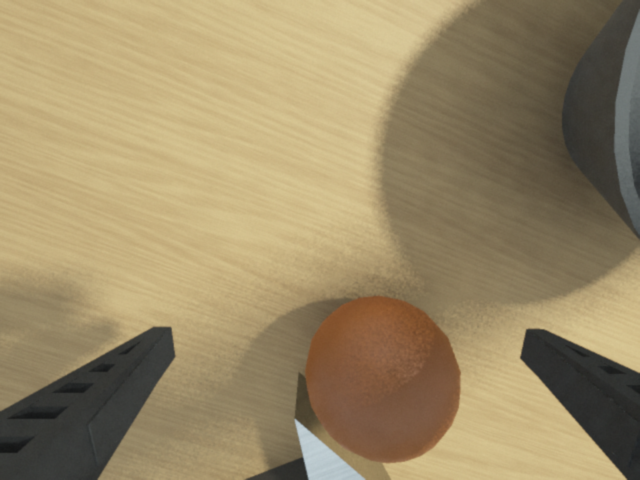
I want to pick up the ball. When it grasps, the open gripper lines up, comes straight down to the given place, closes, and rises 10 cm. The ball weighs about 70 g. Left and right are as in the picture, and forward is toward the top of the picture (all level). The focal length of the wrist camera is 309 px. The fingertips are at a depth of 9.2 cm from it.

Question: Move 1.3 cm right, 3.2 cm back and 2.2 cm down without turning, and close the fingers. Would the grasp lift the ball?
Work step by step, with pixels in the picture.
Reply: Open fingertips: (243, 379) and (506, 380)
Their height above the table: 3.5 cm
Way in: clear.
The fingers overlap it by 2.5 cm from their tips.
Width at the pads: 5.9 cm
Once gripped, the pads press on it about 10° from head-on.
Weight: about 70 g
Center of mass: (379, 371), 0.0 cm horizontally from the middle of where it's gripped
The pads can hold that.
Answer: Yes.
